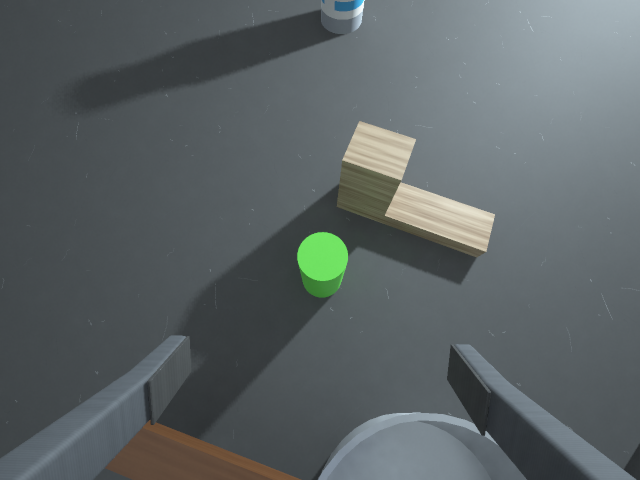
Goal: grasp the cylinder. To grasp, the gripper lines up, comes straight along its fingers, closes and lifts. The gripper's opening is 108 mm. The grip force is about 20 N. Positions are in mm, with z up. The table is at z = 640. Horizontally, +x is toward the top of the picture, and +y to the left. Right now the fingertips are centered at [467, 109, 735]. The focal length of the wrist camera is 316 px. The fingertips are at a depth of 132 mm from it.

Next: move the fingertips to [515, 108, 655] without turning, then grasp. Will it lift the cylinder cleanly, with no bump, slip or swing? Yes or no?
Yes

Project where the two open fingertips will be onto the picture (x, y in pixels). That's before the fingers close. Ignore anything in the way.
[244, 281] and [397, 286]

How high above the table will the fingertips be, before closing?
15 mm
